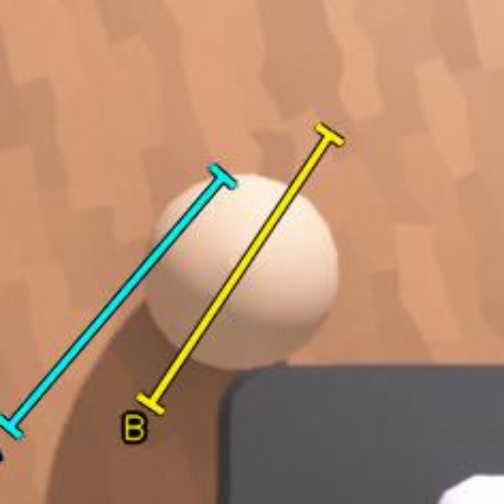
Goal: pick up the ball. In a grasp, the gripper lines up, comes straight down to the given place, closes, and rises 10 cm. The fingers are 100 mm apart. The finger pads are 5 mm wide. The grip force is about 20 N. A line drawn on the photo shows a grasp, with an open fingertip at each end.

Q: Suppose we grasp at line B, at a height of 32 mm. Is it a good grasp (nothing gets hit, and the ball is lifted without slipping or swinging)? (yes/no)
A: yes
